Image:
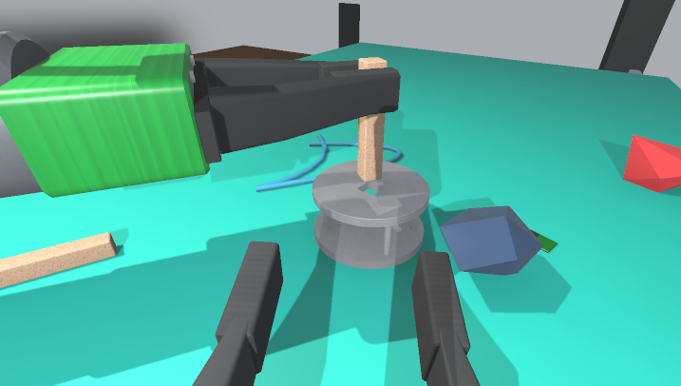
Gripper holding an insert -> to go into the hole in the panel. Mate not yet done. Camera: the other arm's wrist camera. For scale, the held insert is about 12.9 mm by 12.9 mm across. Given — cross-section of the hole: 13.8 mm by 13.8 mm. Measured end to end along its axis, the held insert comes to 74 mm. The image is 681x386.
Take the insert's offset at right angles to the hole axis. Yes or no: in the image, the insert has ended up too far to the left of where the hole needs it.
Yes
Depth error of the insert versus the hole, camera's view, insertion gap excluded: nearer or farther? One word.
nearer
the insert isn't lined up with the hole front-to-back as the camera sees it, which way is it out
forward, toward the camera
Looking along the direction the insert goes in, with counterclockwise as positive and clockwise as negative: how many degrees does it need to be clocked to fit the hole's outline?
29°
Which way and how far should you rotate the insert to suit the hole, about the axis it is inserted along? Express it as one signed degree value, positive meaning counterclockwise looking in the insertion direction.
+29°
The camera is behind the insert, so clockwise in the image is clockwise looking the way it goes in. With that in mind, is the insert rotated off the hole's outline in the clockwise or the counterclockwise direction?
It's rotated off in the clockwise direction.
